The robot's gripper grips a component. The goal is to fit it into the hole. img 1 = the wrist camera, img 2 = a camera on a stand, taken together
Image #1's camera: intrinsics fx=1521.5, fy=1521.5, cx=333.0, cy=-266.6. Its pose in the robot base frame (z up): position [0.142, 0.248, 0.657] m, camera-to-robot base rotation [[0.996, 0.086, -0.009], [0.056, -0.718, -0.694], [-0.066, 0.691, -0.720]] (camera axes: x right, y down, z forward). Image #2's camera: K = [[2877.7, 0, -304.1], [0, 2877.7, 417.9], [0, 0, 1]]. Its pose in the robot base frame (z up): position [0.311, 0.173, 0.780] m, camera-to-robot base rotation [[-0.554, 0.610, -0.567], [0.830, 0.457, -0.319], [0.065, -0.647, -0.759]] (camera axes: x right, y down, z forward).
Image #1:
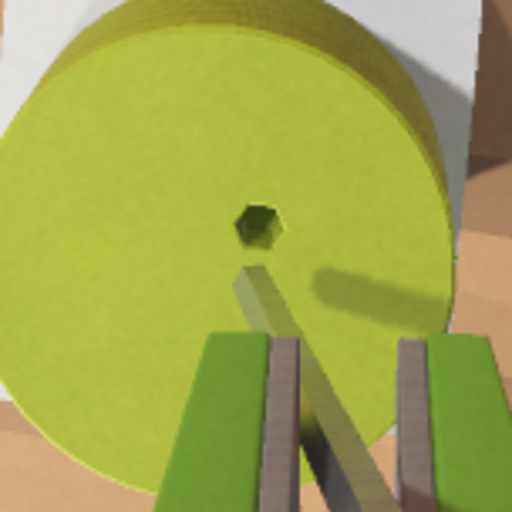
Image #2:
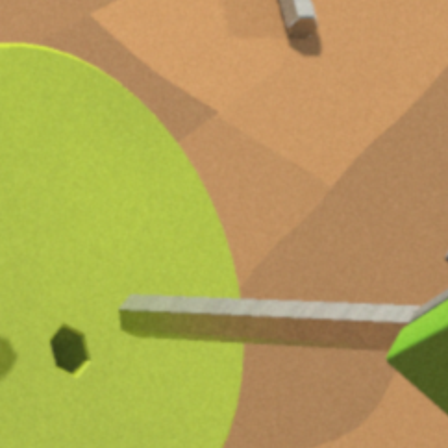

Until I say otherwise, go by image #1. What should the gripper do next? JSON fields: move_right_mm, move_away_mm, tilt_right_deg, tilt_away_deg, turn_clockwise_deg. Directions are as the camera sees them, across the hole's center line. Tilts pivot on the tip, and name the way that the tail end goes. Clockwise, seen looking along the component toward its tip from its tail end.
{"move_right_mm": -0.2, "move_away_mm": -1.4, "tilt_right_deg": -8, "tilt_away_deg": 13, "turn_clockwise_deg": 5}
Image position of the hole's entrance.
(259, 227)
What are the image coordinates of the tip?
(253, 284)
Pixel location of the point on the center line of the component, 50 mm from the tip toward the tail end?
(350, 480)
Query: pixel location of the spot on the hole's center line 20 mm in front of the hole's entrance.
(244, 325)
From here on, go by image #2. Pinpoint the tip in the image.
(131, 315)
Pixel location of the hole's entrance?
(70, 350)
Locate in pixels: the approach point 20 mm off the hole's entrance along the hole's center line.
(227, 297)
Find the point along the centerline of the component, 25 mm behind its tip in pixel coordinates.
(349, 326)
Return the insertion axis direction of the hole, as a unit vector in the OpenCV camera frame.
[-0.58, 0.21, 0.79]
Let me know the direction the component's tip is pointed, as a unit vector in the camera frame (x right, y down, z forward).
[-0.60, -0.06, 0.80]
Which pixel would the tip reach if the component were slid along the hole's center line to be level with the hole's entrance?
(61, 339)
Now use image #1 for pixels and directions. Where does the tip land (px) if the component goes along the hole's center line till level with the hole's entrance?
(259, 241)
